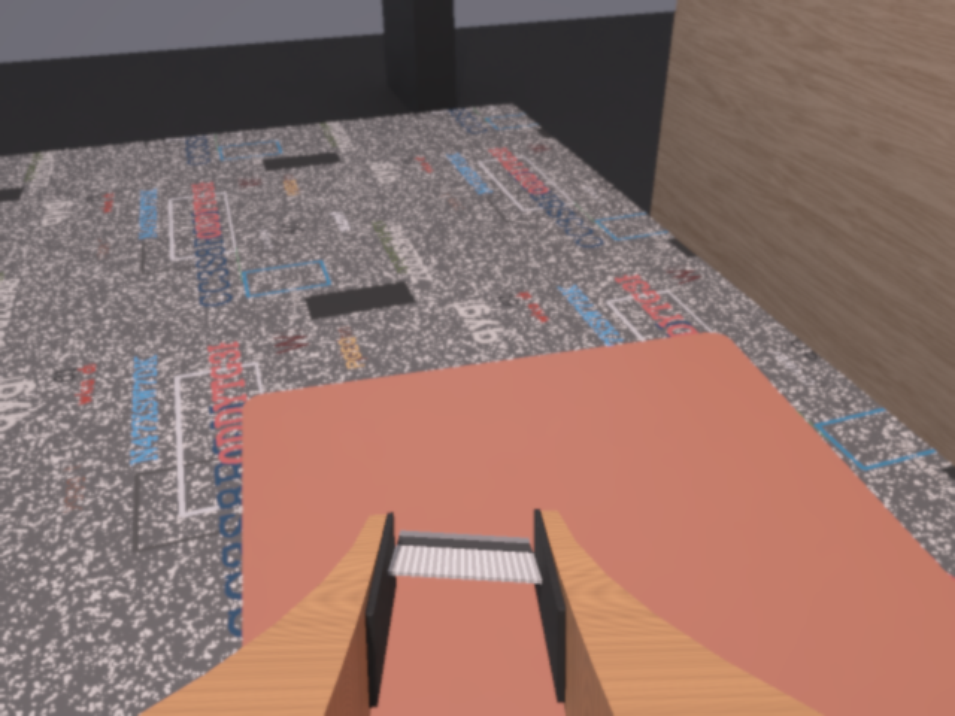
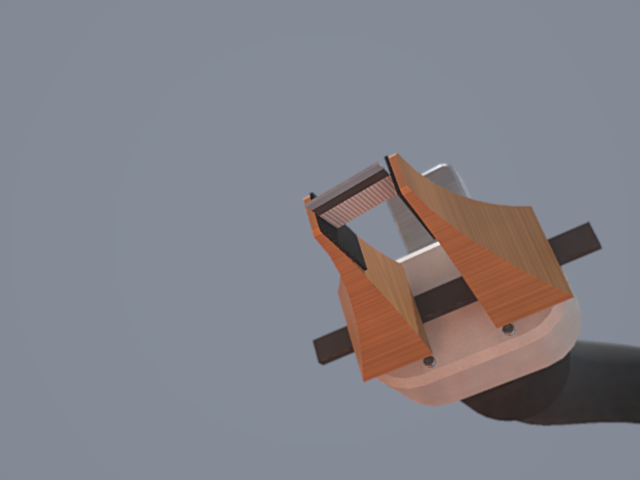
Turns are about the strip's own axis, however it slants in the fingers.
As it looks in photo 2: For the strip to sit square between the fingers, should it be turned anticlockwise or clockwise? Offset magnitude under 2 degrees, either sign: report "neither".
Clockwise
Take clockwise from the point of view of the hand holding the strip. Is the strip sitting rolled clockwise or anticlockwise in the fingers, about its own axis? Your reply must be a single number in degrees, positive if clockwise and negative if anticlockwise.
5
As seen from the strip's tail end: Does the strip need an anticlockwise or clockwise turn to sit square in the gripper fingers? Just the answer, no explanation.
Anticlockwise
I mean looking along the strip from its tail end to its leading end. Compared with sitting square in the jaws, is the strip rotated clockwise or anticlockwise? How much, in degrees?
5 degrees clockwise
